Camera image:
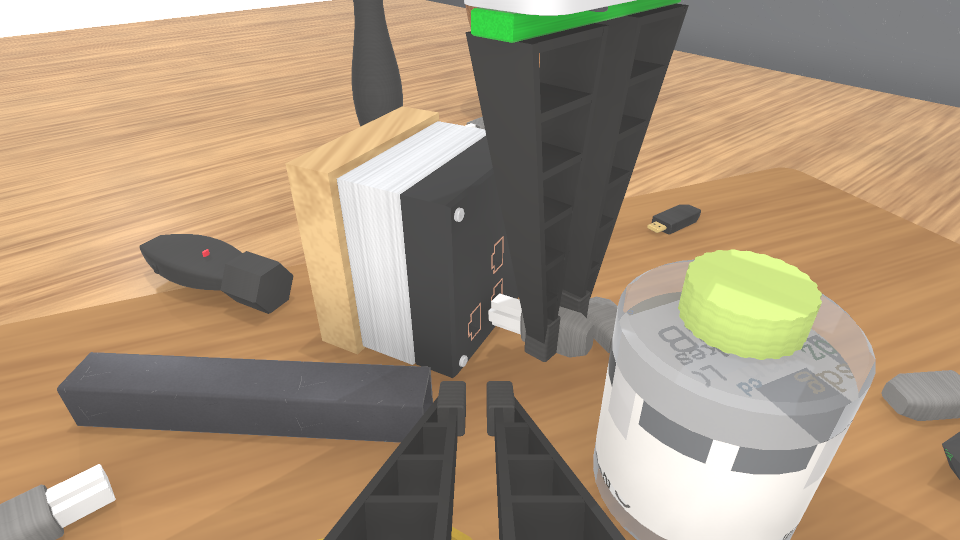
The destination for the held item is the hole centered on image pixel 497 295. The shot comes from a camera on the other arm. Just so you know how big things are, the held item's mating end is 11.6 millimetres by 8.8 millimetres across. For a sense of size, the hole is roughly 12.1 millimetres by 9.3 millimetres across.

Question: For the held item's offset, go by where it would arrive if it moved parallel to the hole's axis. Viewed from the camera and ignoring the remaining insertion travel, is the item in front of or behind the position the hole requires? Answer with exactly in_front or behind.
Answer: in_front
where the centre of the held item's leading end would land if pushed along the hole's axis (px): (488, 306)
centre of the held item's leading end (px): (495, 308)
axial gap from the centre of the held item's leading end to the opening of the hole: 3.1 mm
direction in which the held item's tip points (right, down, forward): [-0.84, -0.25, 0.48]
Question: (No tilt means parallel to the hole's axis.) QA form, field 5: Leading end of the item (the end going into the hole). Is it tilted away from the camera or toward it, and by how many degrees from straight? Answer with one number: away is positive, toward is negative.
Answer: 6°
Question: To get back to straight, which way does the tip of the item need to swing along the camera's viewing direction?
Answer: Toward the camera
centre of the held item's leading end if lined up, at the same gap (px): (504, 297)
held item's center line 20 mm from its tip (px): (538, 323)
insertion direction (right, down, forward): [-0.88, -0.25, 0.39]
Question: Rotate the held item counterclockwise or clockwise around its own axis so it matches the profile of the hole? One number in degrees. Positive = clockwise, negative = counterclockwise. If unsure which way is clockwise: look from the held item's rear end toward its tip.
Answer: -1
